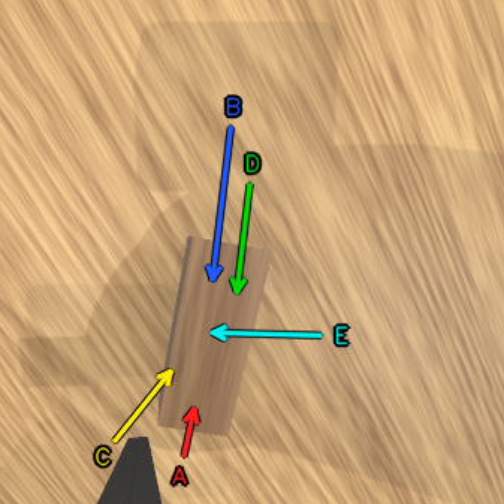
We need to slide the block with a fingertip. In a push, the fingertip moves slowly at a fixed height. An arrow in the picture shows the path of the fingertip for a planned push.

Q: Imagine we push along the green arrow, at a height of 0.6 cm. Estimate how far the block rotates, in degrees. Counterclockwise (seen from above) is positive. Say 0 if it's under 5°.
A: -6
